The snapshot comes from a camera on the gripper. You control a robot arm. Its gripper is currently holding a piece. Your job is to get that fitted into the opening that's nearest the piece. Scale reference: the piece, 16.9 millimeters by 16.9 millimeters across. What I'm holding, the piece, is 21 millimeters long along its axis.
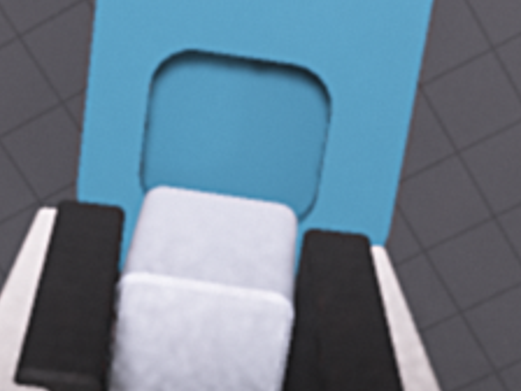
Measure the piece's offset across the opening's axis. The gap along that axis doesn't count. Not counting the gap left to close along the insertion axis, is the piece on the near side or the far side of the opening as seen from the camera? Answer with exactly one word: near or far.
far
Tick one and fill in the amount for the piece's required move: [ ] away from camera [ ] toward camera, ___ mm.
Toward camera, 1.2 mm
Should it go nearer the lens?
Yes
